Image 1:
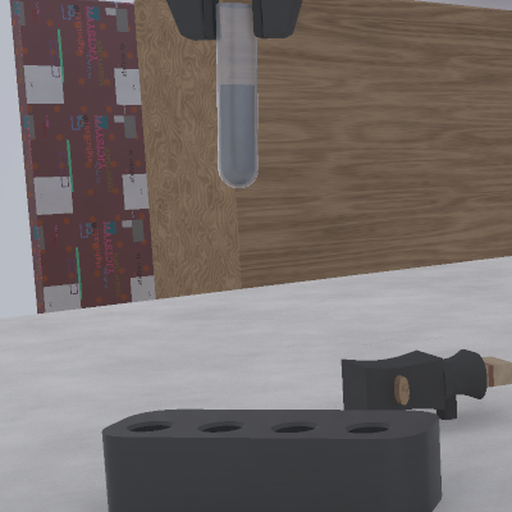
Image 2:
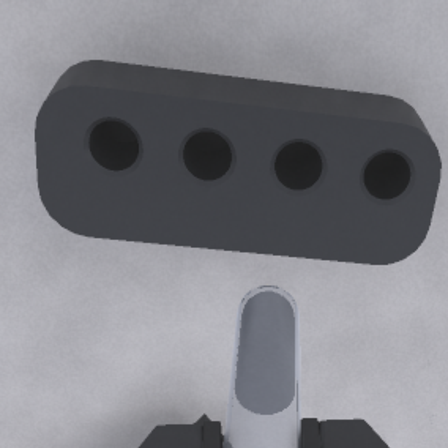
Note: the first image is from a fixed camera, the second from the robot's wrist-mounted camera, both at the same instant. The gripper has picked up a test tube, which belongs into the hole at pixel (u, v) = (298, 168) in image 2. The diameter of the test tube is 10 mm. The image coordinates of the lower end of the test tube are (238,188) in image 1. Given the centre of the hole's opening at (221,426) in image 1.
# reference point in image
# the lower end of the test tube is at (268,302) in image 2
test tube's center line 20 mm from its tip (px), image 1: (237,108)
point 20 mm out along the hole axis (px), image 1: (216,351)
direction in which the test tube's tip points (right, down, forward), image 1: [-0.02, 0.99, 0.13]
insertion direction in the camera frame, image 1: [0.03, 0.99, 0.14]
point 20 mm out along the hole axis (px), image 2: (303,201)
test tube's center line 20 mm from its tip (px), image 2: (266,367)
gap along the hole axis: 6.21 cm
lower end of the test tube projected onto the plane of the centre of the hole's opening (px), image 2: (261,172)
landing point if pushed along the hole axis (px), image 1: (253,425)

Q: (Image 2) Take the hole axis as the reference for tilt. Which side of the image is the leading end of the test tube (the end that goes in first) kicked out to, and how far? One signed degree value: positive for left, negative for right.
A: -3°

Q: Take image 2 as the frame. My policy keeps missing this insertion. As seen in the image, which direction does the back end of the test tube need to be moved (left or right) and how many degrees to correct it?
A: Right, 3 degrees

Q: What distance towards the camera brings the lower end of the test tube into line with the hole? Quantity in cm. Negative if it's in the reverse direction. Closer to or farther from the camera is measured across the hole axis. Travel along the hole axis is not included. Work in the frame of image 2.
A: 0.01

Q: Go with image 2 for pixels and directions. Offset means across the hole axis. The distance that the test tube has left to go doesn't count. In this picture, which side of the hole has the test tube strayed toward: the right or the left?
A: It has strayed toward the left.

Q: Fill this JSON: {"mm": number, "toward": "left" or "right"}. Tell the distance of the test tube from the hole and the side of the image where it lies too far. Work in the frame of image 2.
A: {"mm": 8.2, "toward": "left"}
